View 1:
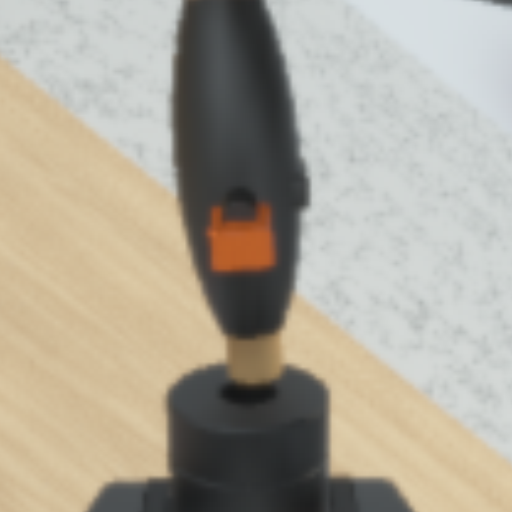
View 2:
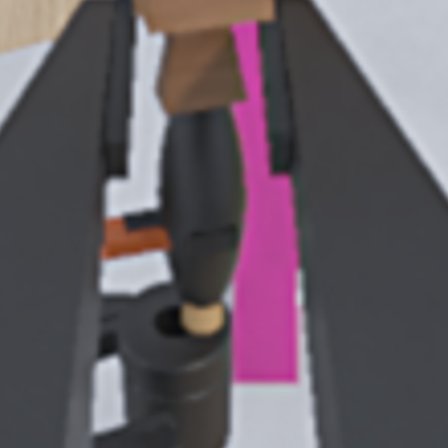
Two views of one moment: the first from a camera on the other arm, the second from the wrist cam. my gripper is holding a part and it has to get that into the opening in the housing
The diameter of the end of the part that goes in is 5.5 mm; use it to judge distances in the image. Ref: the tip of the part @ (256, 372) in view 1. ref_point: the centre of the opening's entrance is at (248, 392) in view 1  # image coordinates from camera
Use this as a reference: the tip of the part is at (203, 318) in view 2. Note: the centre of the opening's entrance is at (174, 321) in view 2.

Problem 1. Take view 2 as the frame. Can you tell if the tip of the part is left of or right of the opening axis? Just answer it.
Right
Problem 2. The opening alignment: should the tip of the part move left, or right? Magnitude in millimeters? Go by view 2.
3.9 mm left
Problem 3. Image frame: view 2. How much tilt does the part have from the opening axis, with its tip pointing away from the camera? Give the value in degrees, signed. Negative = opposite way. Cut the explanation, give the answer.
-4
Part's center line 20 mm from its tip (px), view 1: (238, 175)
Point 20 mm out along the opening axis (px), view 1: (246, 191)
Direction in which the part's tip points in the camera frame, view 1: [0.08, 0.89, 0.46]
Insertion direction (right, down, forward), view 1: [0.00, 0.88, 0.47]
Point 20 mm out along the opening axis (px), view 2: (171, 215)
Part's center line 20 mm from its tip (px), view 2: (201, 204)
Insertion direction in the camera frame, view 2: [0.00, 0.85, 0.53]
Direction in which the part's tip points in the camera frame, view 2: [0.00, 0.89, 0.46]
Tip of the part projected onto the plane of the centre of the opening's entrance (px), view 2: (203, 320)
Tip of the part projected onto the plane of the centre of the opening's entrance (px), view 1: (256, 375)
